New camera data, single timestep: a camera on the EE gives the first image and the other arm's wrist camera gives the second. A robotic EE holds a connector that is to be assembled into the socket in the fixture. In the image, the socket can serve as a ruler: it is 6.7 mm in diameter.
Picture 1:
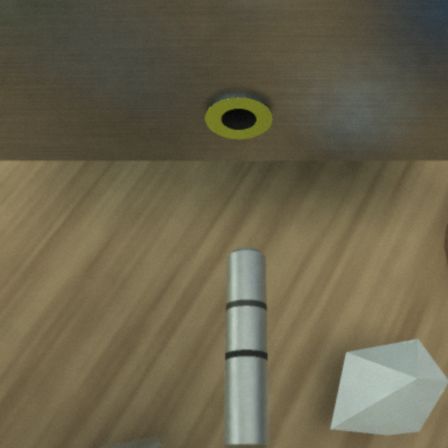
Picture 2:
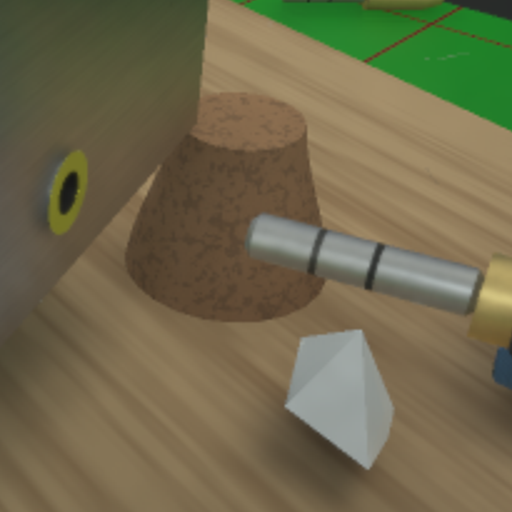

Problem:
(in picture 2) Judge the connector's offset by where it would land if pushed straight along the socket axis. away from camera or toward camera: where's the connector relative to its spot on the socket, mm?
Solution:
away from camera, 1 mm

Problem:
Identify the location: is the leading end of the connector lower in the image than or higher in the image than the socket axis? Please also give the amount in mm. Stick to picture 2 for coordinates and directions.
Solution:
Higher, 1 mm

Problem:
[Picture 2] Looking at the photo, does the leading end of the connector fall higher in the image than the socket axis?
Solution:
Yes
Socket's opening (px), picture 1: (238, 119)
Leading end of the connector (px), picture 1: (246, 252)
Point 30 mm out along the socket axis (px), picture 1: (237, 269)
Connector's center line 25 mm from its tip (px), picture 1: (246, 414)
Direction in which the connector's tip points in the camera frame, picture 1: [0.00, -0.89, 0.46]
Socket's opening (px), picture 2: (68, 192)
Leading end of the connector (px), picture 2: (250, 233)
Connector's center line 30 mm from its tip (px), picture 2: (479, 294)
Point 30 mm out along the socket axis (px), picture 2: (267, 246)
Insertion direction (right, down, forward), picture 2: [-0.88, -0.28, 0.38]
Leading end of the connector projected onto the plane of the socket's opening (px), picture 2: (72, 186)
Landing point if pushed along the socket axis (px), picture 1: (246, 118)

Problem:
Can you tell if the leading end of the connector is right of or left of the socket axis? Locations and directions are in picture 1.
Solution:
Right

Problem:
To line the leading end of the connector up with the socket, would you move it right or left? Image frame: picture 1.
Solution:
Left
